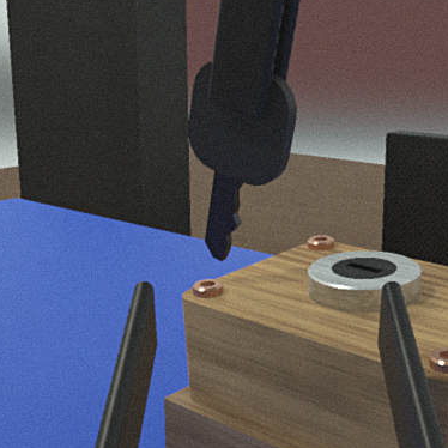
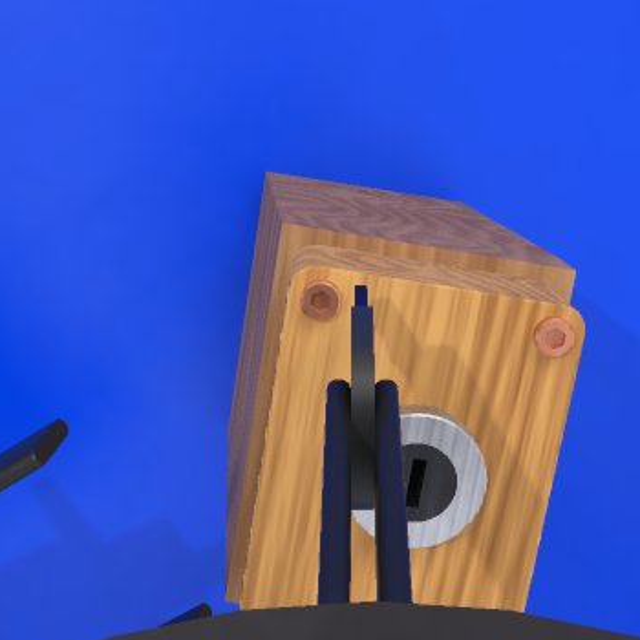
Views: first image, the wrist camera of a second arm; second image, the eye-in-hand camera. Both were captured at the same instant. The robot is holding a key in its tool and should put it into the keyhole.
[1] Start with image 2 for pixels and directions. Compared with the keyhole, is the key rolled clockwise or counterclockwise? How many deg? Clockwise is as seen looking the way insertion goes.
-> 10° counterclockwise
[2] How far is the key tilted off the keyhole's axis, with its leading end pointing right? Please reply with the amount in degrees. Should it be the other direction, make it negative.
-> +5
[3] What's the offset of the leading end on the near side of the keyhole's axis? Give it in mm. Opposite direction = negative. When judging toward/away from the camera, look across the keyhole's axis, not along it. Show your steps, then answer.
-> Image 2: leading end at (360, 299), keyhole at (415, 483)
Image 1: leading end at (219, 258), keyhole at (364, 268)
Let g be the gap along the axis, d the offset away from image 2's camera, and s the offset to the right in image 2
s ≈ -1.6 mm
In image 2 it looks -30.7 mm out along the axis: 0.36 g + 0.93 d + 0.01 s = -30.7
In image 1 it looks 2.5 mm out along the axis: 0.94 g - 0.08 d + 0.32 s = 2.5
Solving: g = 0.4 mm, d = -33.1 mm
Answer: +33.1
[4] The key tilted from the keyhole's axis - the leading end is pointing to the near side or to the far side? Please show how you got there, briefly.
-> Leading end at (360, 299)
30 mm back along its center line: (361, 395)
If it were straight, that would be at (369, 341)
The difference has a component of 52.3 px to the far side
At about 7.07 px/mm, that's 52.3 / 7.07 = 7.4 mm
Its tail end leans asin(7.4 / 30) = 14° that way, so its leading end points to the near side
Answer: Near side
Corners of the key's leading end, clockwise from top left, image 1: (212, 257), (217, 254), (226, 258), (221, 261)
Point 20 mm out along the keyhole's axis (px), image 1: (363, 178)
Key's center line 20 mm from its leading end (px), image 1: (231, 178)
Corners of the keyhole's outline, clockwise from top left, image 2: (413, 458), (427, 460), (418, 507), (404, 505)
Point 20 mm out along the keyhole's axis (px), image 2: (427, 529)
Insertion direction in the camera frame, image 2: [-0.04, -0.23, 0.97]
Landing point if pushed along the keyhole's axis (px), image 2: (360, 299)
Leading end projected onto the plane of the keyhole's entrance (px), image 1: (219, 260)
